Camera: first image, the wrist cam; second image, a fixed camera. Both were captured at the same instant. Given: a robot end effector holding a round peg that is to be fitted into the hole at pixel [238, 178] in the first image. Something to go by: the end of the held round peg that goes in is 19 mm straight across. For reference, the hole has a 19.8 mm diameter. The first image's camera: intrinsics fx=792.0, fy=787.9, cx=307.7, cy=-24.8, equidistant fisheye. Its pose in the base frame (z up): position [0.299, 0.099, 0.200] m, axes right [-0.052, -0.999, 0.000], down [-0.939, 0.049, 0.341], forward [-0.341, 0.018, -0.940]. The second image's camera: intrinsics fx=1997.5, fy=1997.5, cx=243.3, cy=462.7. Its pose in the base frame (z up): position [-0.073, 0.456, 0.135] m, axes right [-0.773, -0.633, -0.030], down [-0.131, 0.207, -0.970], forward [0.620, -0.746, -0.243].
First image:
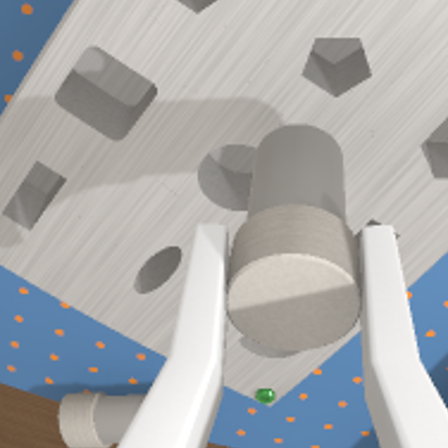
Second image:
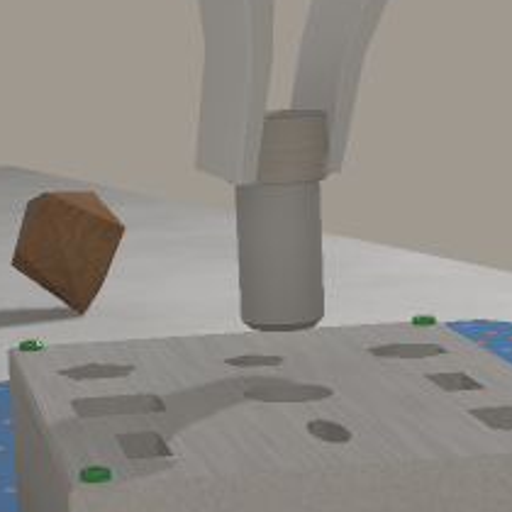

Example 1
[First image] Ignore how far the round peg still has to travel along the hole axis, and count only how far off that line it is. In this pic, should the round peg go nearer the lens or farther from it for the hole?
Farther
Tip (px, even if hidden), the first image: (299, 156)
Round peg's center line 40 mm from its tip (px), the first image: (294, 277)
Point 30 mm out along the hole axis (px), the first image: (228, 259)
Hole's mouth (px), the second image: (288, 393)
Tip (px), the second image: (283, 325)
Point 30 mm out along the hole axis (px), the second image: (285, 256)
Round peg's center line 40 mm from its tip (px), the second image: (275, 148)
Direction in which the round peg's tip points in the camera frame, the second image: [0.05, 0.97, 0.25]
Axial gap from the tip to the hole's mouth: 11 mm
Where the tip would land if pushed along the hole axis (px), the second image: (284, 374)
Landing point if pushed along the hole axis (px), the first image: (299, 130)
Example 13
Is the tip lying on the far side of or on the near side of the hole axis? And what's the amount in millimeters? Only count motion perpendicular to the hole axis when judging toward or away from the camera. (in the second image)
Far side, 20 mm
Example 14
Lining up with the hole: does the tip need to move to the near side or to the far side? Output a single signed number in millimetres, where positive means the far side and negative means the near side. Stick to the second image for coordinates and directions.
-20
